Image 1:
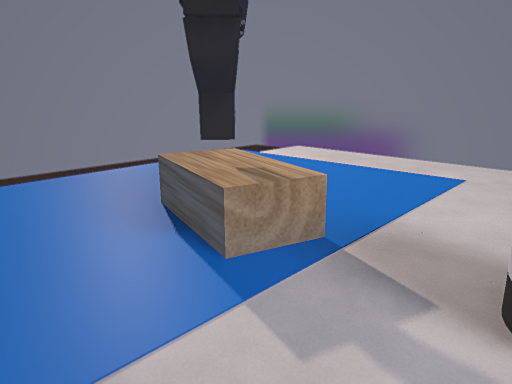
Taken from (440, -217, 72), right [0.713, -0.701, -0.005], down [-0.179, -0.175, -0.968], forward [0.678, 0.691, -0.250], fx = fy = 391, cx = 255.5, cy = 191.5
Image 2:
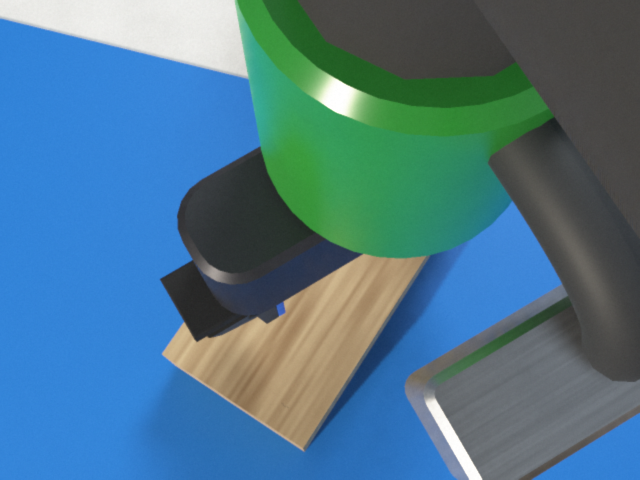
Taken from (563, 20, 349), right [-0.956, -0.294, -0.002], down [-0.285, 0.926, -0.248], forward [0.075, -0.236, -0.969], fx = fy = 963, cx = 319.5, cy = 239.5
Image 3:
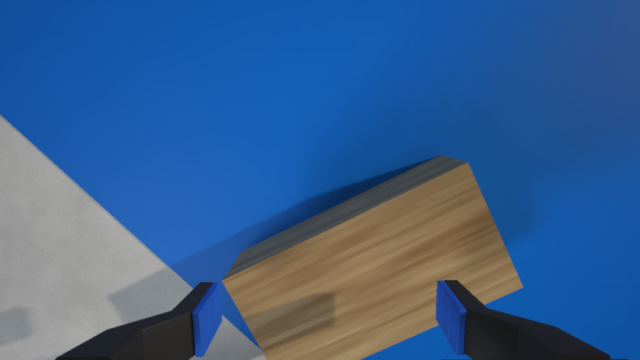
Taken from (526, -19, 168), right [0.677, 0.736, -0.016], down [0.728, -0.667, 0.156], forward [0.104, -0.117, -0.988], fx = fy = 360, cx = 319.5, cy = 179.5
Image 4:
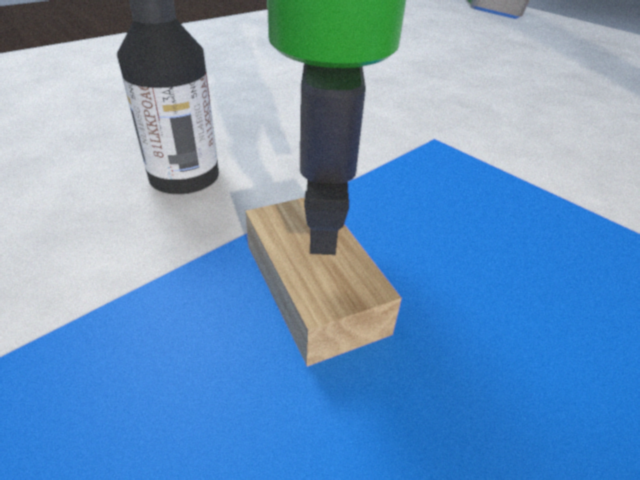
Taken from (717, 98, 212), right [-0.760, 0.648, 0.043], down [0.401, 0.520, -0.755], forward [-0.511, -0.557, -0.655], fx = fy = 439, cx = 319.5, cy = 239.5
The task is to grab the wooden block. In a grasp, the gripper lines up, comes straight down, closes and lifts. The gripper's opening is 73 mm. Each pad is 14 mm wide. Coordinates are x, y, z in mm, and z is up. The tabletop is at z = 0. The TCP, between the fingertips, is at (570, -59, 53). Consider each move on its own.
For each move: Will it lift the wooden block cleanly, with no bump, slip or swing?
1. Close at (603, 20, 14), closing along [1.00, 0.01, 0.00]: No.
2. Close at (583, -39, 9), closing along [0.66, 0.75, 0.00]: No.
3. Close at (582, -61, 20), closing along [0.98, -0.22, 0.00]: Yes.
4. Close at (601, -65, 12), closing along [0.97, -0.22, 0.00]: No.
